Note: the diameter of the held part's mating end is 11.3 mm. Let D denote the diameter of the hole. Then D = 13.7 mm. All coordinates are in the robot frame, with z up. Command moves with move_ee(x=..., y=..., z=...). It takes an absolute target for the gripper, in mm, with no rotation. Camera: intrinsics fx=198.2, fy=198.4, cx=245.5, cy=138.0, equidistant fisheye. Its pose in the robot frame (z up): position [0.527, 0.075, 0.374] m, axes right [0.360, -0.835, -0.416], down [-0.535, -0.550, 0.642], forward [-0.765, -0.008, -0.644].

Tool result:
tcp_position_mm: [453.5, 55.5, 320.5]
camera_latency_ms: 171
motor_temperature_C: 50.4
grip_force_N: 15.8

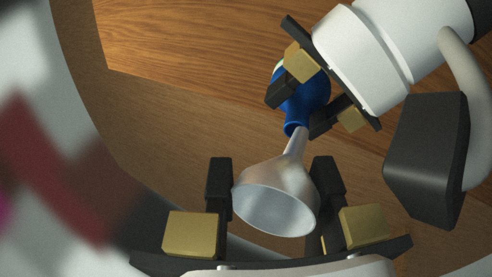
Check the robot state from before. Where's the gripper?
[453.5, 55.5, 320.5]

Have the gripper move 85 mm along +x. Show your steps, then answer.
Now at [453.5, 55.5, 320.5]
Move by [85.0, 0.0, 0.0]
x: 453.5 + 85.0 = 538.5
y: 55.5 + 0.0 = 55.5
z: 320.5 + 0.0 = 320.5
Final answer: move_ee(x=538.5, y=55.5, z=320.5)

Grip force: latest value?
15.8 N

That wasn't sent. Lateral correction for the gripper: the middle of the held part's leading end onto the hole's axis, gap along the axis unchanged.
move_ee(x=448.8, y=57.3, z=320.8)
